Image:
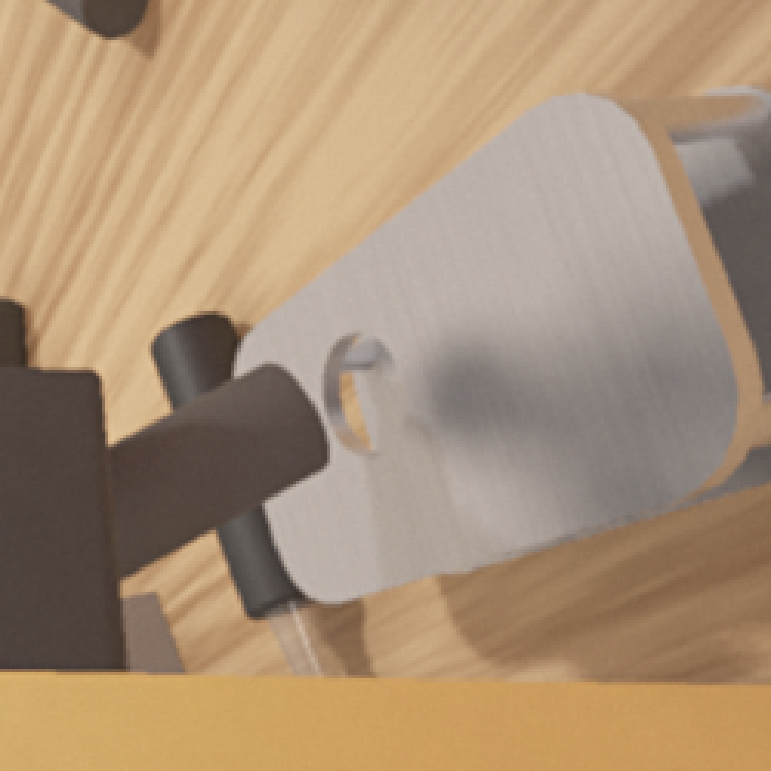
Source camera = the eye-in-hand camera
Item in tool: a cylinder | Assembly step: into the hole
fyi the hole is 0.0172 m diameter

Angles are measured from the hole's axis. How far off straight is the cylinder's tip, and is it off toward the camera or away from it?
11°, toward the camera
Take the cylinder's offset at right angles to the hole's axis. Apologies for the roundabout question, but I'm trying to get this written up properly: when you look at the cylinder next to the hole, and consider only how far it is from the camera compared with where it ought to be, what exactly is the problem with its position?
It's too close to the camera
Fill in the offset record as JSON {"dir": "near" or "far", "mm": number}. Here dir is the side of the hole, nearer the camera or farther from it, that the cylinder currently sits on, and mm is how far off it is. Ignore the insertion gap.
{"dir": "near", "mm": 4}
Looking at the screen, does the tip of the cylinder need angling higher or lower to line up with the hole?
Lower
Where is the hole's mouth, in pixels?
[361, 395]
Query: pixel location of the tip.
[293, 416]
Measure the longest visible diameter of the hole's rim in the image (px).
126 px
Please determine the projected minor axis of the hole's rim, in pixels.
81 px
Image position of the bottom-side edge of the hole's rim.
[371, 457]
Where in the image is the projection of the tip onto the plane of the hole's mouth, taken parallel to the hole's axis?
[380, 402]
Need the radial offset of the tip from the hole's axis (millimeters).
4 mm
